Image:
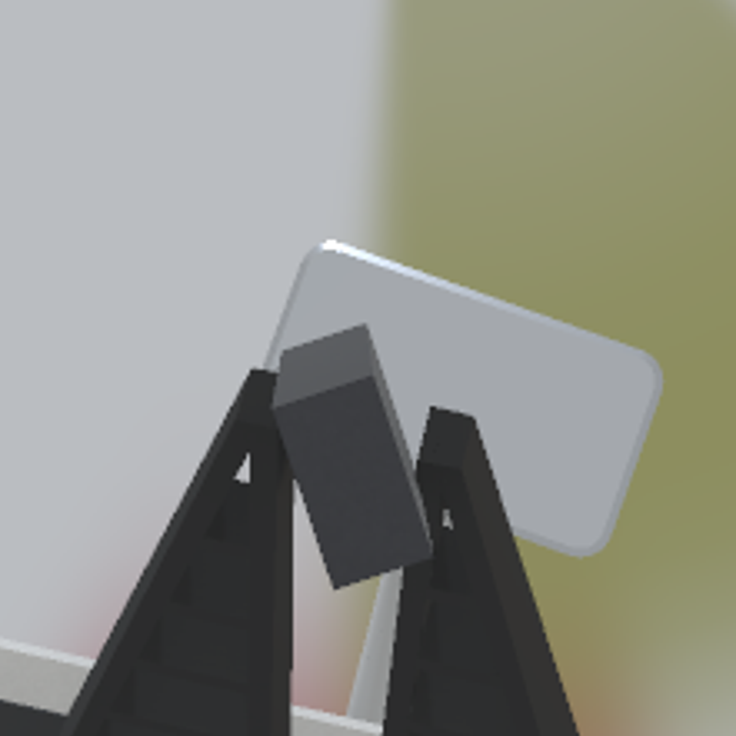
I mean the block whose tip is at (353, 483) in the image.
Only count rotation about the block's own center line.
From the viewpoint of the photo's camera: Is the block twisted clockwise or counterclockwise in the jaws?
counterclockwise
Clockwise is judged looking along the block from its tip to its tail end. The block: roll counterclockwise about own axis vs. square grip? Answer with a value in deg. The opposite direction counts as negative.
+30
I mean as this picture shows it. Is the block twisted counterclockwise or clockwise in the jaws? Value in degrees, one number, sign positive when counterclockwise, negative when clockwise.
+30
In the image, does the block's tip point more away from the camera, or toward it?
toward
